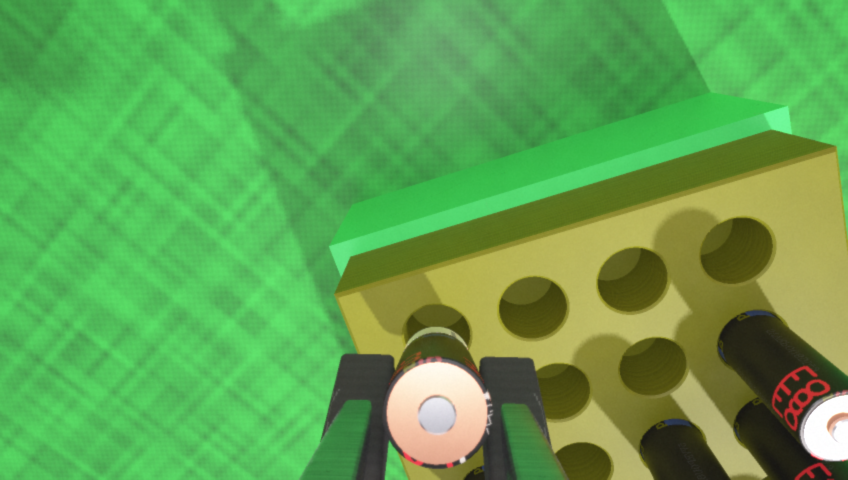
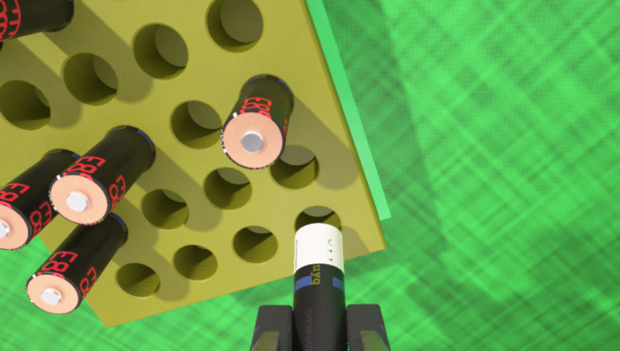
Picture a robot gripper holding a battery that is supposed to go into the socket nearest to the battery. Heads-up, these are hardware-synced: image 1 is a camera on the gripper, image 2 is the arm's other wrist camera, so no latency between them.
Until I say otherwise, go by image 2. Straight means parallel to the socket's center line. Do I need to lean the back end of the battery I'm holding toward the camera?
Yes.
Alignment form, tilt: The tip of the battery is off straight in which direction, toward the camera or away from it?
The tip is off straight by 21.8° toward the camera.
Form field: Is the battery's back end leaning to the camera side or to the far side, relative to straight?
The back end leans 21.8° to the far side.
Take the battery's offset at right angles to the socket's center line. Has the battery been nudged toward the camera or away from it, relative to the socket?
Toward it
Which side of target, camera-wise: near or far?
Near.
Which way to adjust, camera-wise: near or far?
Far.
